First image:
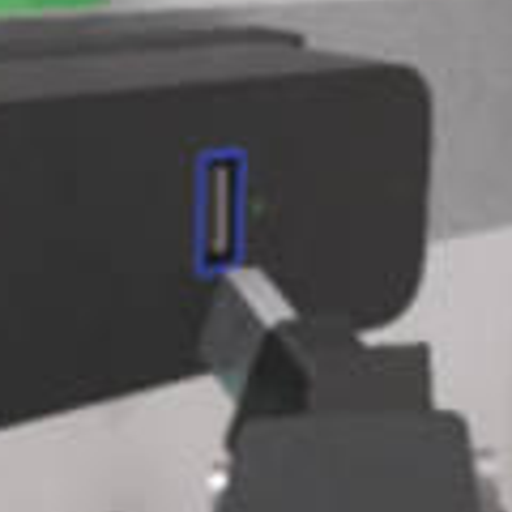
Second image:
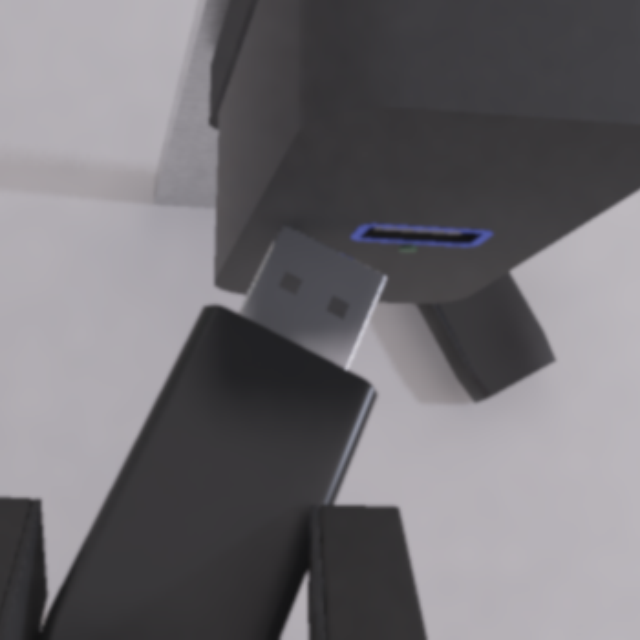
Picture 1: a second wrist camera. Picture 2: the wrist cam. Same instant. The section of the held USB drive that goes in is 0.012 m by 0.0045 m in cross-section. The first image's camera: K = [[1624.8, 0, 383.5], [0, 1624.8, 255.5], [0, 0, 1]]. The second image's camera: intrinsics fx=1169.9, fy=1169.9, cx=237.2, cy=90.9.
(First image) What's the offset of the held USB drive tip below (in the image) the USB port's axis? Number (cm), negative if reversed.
1.0
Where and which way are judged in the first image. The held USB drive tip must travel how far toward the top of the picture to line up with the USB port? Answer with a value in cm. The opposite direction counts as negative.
1.0
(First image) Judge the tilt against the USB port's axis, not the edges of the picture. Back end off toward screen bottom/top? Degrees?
Toward screen bottom, 26°
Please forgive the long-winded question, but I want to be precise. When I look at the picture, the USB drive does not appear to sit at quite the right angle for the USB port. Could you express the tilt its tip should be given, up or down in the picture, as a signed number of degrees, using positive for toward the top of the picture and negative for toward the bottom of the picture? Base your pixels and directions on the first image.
-26°
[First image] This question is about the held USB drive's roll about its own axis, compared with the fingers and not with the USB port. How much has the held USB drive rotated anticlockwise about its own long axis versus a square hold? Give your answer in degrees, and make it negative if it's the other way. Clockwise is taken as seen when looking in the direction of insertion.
-12
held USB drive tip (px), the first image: (226, 309)
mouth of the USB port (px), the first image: (220, 212)
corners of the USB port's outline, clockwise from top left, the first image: (204, 160), (238, 155), (235, 262), (202, 269)
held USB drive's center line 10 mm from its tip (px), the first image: (270, 367)
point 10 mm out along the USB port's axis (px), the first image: (281, 229)
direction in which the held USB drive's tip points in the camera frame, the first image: [-0.54, -0.61, 0.58]
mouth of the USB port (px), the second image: (421, 235)
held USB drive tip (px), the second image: (330, 256)
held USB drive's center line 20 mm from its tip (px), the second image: (251, 429)
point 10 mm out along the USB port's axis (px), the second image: (424, 328)
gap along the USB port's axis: 0.3 cm
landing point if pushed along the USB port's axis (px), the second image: (329, 225)
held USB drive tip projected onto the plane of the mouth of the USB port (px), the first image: (206, 302)
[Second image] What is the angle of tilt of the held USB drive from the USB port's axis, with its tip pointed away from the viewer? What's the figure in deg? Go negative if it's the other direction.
15
